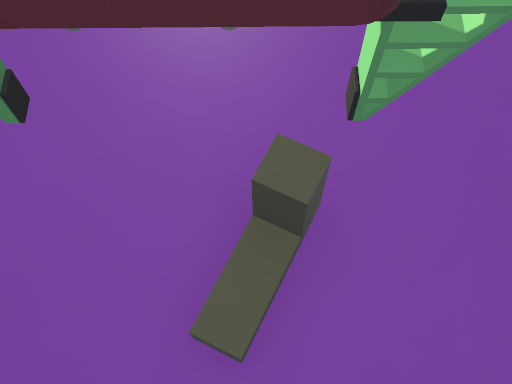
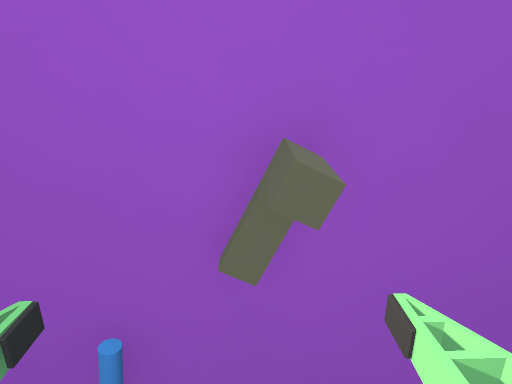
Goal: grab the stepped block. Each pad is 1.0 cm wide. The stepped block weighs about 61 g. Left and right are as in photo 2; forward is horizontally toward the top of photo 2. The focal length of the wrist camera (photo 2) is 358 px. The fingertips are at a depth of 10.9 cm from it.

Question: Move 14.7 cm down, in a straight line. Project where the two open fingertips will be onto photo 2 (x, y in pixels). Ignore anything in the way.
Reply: (157, 175) and (307, 174)

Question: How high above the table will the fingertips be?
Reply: -2.3 cm

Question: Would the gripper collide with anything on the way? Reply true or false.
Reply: true
